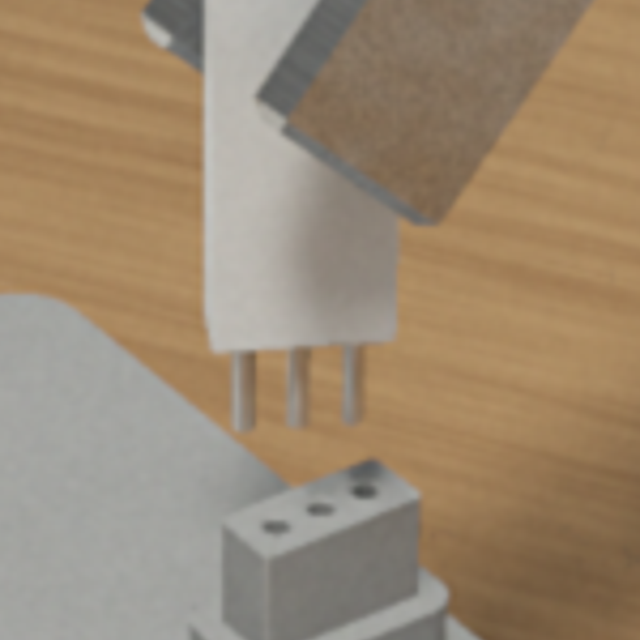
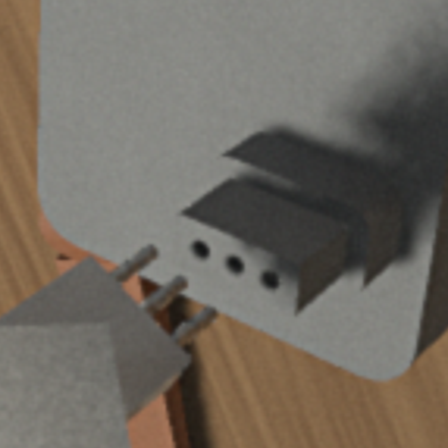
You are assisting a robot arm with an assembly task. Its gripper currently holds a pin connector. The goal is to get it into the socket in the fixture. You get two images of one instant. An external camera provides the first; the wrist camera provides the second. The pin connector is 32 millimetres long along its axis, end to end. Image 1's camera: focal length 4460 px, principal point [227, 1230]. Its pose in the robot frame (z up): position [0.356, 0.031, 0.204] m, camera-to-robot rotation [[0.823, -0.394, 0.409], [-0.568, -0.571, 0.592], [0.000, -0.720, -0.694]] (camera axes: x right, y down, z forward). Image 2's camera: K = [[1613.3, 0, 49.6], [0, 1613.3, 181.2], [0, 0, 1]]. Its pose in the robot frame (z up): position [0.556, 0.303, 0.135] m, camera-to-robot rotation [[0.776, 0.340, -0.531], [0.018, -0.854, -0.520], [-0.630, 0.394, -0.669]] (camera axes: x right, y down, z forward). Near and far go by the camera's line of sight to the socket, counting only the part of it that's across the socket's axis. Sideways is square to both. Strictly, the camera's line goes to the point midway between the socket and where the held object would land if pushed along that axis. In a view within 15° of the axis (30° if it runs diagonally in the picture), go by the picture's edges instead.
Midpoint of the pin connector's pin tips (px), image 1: [298, 423]
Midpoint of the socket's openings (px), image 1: [321, 507]
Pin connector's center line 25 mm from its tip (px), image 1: [303, 71]
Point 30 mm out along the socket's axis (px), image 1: [328, 92]
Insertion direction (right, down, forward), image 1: [0.00, 0.72, 0.69]
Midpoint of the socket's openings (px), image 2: [234, 265]
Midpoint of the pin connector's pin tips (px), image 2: [181, 282]
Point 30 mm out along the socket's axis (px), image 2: [4, 443]
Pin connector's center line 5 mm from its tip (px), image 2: [145, 309]
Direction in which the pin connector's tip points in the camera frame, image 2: [0.63, -0.39, 0.67]
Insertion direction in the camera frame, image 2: [0.63, -0.39, 0.67]
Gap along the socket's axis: 6.3 mm
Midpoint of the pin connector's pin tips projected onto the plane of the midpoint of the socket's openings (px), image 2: [224, 250]
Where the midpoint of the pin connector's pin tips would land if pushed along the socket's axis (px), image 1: [297, 505]
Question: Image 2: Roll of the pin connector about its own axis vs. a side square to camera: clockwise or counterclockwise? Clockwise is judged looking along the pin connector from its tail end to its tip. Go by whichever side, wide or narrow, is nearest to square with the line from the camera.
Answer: Counterclockwise
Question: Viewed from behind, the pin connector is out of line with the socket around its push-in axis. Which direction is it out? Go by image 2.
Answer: Clockwise
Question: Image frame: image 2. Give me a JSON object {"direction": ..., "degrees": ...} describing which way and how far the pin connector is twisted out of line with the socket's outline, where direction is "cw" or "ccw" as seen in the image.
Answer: {"direction": "cw", "degrees": 28}
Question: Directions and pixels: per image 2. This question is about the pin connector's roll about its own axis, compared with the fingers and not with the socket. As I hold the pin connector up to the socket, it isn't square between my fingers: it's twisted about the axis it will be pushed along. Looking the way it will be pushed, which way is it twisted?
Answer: Clockwise
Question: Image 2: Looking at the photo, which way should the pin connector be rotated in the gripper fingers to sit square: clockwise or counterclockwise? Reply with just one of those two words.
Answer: counterclockwise
